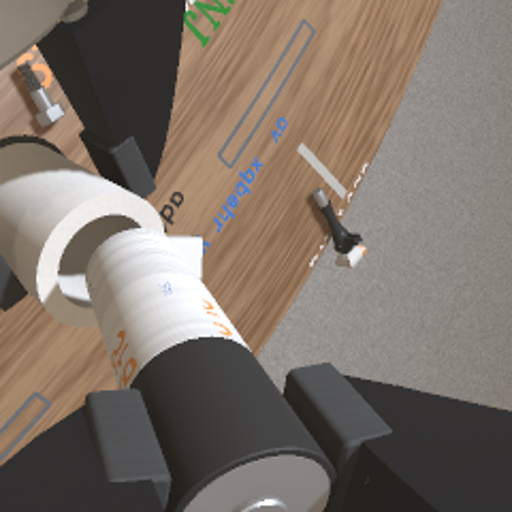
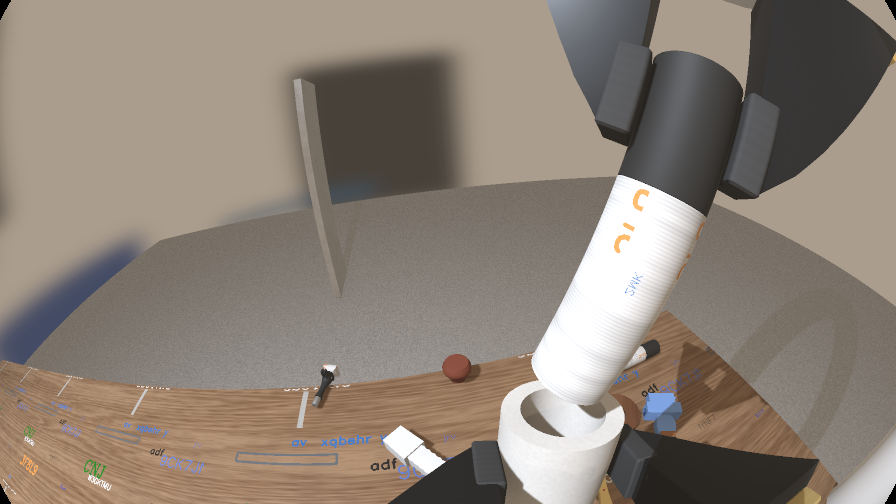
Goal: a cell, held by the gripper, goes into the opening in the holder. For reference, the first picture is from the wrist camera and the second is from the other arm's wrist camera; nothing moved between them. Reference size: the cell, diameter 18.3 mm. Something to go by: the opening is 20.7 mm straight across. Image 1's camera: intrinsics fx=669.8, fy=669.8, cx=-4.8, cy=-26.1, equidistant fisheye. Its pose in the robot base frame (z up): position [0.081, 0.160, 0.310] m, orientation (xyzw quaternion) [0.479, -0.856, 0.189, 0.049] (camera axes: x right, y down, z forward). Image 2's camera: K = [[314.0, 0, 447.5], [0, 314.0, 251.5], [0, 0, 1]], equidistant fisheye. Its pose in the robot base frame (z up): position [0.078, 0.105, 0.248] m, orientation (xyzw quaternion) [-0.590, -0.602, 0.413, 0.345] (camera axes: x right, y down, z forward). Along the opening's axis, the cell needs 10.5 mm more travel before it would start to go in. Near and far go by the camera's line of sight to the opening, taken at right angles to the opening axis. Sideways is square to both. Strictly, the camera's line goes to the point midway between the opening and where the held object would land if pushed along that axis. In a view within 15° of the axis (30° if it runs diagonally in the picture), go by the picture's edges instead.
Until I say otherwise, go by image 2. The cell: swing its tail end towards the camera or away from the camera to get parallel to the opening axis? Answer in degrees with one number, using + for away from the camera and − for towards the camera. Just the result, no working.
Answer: +5
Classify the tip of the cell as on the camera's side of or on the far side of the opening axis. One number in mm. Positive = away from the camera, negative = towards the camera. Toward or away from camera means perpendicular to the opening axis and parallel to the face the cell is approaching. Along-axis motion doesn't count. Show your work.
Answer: Image 2: leading end at (568, 375), opening at (563, 409)
Image 1: leading end at (134, 273), opening at (104, 262)
Let g be the gap along the axis, d the offset away from image 2's camera, and s the offset to the right in image 2
s ≈ -0.3 mm
In image 2 it looks 7.4 mm out along the axis: 0.82 g + 0.57 d = 7.4
In image 1 it looks -1.6 mm across the axis (down is positive): 0.65 d + 0.76 s = -1.6
Solving: g = 10.5 mm, d = -2.1 mm
Final answer: -2.1
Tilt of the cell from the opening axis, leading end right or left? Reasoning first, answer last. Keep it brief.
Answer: Leading end at (568, 375)
50 mm back along its center line: (679, 148)
If it were straight, that would be at (582, 130)
The difference has a component of 93.7 px right
At about 5.14 px/mm, that's 93.7 / 5.14 = 18.2 mm
Its tail end leans asin(18.2 / 50) = 21° that way, so its leading end points left
Final answer: left
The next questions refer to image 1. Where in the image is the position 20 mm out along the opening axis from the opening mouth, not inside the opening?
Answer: (163, 304)
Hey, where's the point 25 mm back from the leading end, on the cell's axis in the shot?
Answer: (166, 338)
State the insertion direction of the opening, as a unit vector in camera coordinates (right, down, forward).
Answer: [-0.38, -0.02, 0.93]
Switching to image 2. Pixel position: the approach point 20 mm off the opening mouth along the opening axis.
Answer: (576, 331)
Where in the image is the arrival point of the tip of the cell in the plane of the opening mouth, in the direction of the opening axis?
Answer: (561, 414)
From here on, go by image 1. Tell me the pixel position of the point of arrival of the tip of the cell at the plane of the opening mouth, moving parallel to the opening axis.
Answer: (105, 252)
